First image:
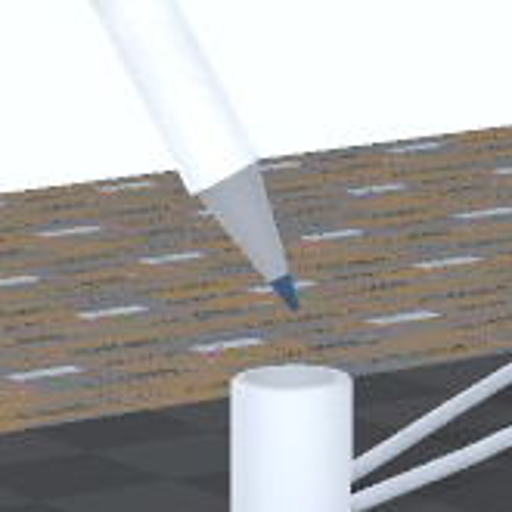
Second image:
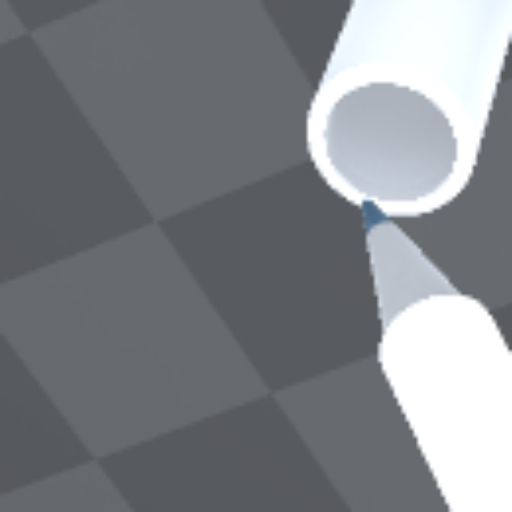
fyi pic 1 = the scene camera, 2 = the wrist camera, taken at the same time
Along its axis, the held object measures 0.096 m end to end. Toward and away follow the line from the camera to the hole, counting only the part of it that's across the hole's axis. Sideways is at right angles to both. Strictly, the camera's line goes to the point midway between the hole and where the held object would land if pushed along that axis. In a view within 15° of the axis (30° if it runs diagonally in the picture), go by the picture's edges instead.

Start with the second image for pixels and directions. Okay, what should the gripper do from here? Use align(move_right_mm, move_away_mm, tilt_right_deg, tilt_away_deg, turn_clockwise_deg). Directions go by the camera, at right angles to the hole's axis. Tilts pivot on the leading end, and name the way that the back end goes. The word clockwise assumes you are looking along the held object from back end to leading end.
align(0.2, -1.3, -28, 0, 0)
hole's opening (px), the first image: (291, 376)
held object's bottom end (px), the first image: (296, 310)
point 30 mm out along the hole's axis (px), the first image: (292, 81)
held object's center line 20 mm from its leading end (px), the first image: (204, 136)
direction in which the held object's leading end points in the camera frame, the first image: [0.48, 0.87, 0.10]
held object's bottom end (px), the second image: (366, 202)
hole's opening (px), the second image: (390, 143)
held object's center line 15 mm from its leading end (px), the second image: (434, 337)
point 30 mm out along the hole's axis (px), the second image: (312, 371)
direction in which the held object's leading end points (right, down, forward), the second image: [-0.40, -0.70, 0.59]
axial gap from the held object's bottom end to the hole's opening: 6.6 mm
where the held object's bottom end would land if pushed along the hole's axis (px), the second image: (382, 157)
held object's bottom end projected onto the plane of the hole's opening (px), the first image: (296, 374)
